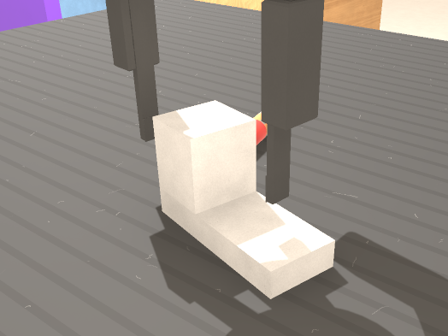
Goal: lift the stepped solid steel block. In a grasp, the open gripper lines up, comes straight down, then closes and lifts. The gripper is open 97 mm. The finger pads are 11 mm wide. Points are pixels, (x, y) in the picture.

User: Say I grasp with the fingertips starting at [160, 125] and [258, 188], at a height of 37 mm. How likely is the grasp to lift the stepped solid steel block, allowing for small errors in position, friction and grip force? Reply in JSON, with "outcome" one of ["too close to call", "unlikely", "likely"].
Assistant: {"outcome": "likely"}
